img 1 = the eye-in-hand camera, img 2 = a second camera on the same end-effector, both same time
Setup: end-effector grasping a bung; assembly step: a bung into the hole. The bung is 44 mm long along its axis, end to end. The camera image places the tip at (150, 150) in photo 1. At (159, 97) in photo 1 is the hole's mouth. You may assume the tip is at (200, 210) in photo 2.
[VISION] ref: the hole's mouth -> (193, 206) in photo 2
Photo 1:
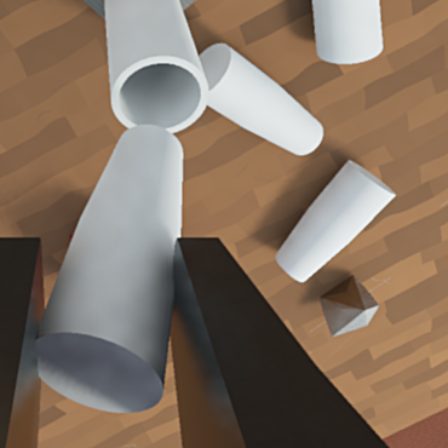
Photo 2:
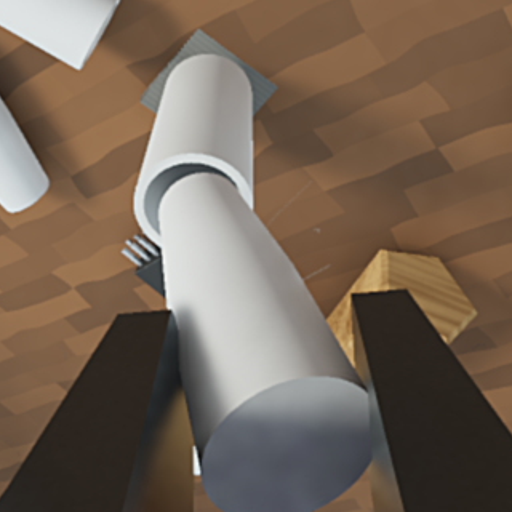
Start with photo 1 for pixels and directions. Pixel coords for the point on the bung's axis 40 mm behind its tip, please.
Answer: (101, 345)
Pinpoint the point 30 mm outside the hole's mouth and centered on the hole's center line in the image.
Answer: (182, 210)
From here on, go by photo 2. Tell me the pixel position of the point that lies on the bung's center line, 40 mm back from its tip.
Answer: (280, 418)
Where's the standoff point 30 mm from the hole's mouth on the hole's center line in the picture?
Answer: (176, 335)
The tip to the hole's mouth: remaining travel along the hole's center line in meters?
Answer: 0.0099 m
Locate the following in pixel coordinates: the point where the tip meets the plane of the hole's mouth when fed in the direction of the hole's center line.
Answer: (204, 176)
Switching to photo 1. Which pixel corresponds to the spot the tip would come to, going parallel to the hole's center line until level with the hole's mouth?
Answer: (145, 118)
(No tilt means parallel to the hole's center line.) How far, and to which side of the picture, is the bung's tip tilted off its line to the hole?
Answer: 15° to the right
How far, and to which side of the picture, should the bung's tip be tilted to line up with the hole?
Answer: 15° to the left
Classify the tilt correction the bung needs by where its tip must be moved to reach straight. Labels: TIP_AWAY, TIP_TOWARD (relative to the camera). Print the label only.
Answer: TIP_TOWARD
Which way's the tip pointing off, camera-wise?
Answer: Away from the camera.
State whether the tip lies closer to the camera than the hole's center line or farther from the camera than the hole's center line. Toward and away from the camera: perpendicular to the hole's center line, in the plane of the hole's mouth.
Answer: Farther
